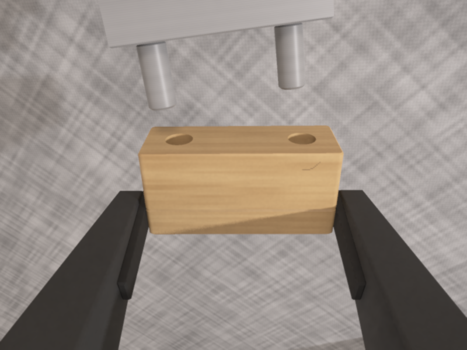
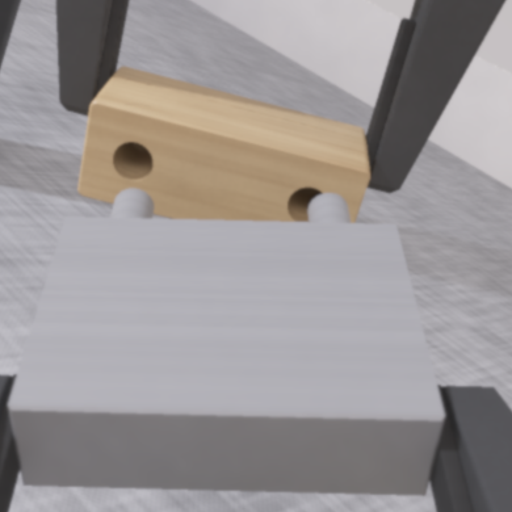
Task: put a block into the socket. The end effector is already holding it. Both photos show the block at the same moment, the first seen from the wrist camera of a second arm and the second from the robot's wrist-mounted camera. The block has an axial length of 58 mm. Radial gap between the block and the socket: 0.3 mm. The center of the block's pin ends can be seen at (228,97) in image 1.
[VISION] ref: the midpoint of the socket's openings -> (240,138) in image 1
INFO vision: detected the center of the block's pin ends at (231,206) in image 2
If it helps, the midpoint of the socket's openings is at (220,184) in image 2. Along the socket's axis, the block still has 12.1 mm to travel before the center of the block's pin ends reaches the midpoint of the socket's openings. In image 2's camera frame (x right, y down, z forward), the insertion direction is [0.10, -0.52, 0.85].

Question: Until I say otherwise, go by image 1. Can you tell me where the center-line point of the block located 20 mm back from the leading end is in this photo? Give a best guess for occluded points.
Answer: (218,11)
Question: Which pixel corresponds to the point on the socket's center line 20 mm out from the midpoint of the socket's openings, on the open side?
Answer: (239,63)
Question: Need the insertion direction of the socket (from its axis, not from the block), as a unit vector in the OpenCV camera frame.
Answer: [0.01, 0.87, 0.49]
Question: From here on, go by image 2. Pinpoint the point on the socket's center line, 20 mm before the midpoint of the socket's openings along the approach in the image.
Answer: (208,228)
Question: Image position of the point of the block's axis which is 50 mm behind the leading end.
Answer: (226,408)
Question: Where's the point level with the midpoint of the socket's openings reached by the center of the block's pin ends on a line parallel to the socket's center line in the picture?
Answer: (237,181)
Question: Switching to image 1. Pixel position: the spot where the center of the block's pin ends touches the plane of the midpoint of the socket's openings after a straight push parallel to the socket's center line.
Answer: (229,141)
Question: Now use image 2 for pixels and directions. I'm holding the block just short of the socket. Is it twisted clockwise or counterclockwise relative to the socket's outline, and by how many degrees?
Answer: Counterclockwise, 12 degrees.
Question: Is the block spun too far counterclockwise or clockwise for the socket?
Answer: Counterclockwise
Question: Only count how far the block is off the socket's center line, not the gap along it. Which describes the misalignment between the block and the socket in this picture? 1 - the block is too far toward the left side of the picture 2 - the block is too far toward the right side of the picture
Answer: 2
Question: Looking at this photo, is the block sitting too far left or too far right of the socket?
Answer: It's sitting too far right.
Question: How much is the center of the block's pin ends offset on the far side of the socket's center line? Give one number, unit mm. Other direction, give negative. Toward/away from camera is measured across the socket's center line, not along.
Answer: -1.4
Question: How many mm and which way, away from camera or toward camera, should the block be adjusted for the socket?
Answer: 1.4 mm away from the camera.
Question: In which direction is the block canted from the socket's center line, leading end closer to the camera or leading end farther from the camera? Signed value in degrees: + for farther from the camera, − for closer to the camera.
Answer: -6
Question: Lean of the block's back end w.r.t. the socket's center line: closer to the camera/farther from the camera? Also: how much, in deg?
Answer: Farther, 6 deg
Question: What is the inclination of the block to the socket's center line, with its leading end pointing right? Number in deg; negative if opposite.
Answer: -6
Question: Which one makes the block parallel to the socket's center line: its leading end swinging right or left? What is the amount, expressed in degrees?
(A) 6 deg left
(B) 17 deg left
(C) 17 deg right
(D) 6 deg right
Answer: D
